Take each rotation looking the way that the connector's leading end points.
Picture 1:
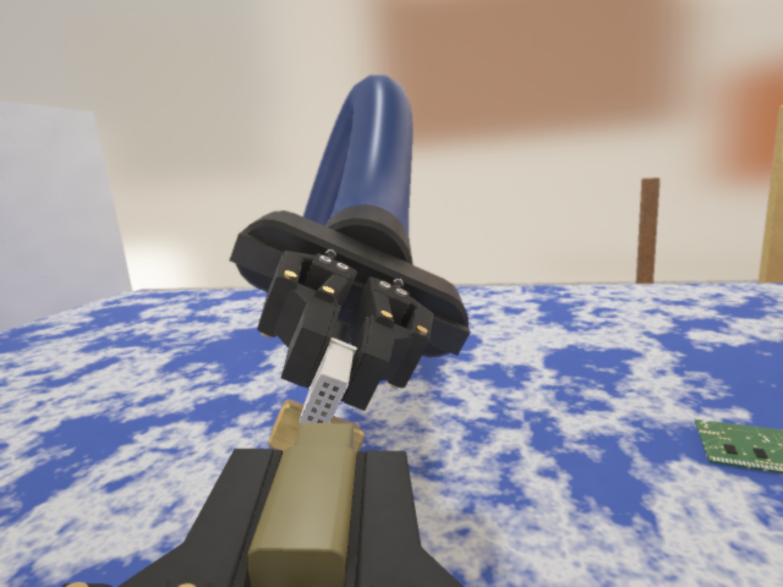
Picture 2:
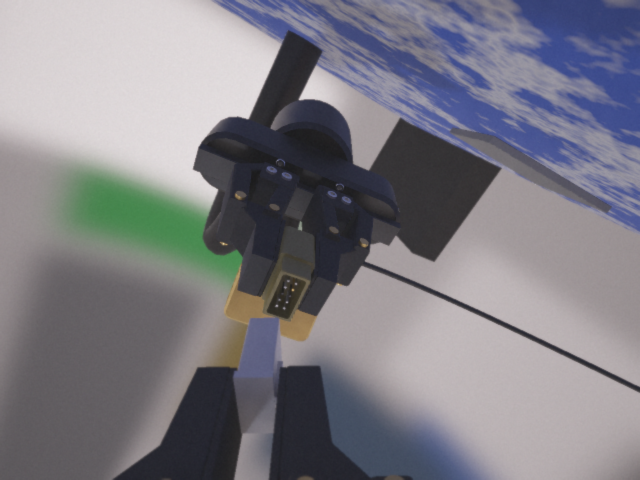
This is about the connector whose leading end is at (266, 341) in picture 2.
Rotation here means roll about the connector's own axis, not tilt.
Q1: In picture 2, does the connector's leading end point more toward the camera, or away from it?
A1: Away
